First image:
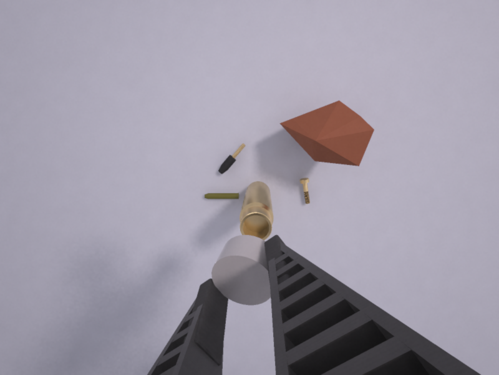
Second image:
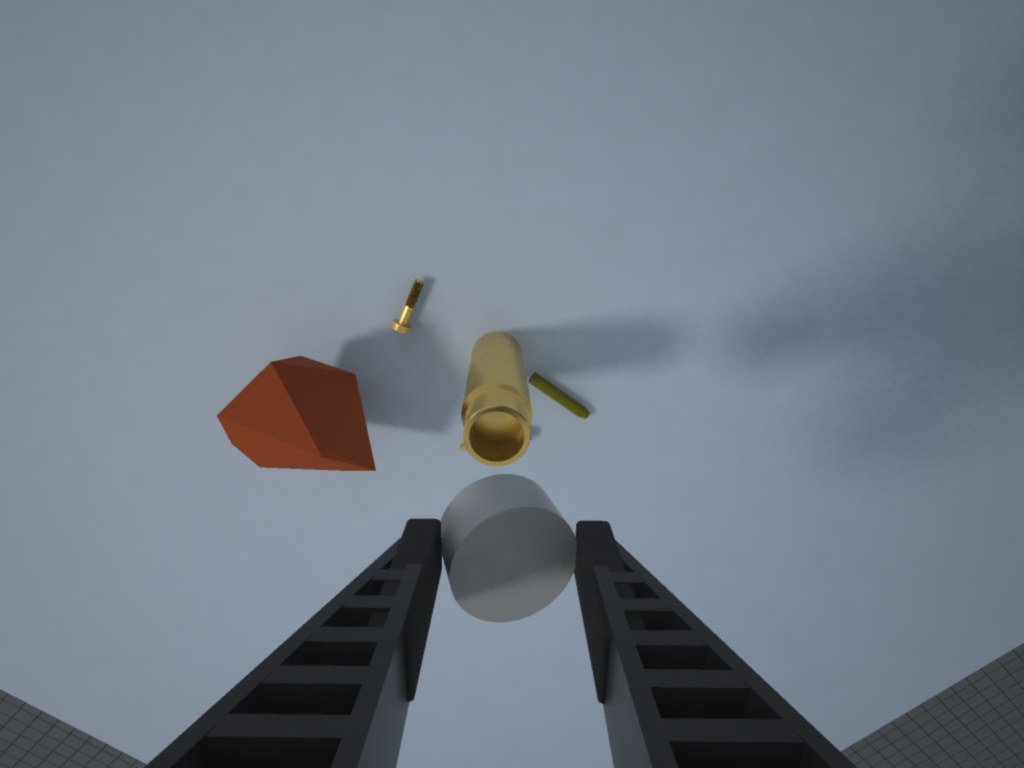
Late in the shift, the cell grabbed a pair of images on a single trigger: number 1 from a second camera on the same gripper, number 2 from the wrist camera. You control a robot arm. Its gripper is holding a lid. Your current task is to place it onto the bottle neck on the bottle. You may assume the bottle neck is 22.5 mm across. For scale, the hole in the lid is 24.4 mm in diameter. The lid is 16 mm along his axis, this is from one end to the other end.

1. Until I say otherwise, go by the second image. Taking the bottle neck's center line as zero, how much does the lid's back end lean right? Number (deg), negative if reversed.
15.3
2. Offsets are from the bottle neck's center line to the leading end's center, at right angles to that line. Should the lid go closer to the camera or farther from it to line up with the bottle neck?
Closer
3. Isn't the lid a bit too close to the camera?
No
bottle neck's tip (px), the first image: (255, 227)
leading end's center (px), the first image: (250, 258)
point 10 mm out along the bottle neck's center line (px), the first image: (255, 233)
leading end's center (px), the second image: (497, 527)
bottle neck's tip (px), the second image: (496, 437)
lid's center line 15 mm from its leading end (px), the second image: (515, 564)
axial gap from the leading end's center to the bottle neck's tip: 44.9 mm
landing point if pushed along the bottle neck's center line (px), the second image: (497, 444)
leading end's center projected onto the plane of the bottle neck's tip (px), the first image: (253, 224)
